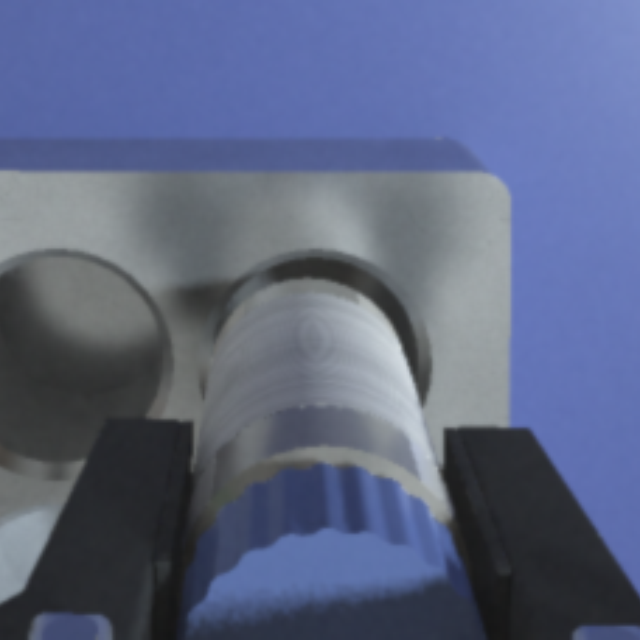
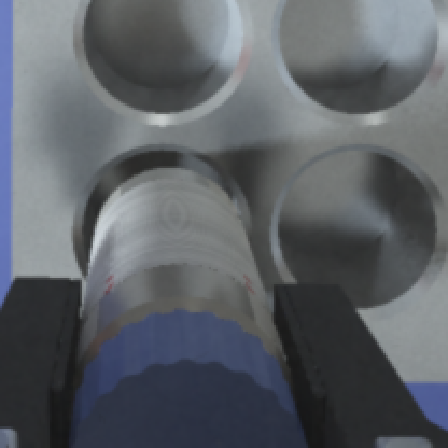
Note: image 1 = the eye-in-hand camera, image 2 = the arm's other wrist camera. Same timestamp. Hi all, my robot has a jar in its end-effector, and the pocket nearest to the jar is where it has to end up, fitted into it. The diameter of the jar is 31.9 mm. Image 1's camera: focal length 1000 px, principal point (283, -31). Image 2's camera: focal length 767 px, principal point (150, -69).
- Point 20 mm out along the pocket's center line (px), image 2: (164, 275)
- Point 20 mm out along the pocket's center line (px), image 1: (320, 421)
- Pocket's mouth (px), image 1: (314, 365)
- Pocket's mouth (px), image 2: (162, 233)
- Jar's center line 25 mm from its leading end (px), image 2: (173, 295)
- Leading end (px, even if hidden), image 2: (168, 238)
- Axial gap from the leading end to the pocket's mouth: 2.3 mm
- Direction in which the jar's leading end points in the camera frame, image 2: [-0.01, -0.01, 1.00]
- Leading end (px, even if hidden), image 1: (307, 370)
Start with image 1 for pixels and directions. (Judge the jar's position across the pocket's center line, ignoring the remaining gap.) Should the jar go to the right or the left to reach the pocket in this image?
The right
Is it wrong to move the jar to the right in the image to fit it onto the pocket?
No
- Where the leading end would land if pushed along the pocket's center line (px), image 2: (168, 234)
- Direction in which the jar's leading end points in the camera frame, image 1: [-0.01, -0.01, 1.00]
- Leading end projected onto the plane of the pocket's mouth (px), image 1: (306, 364)
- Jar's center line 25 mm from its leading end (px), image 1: (313, 444)
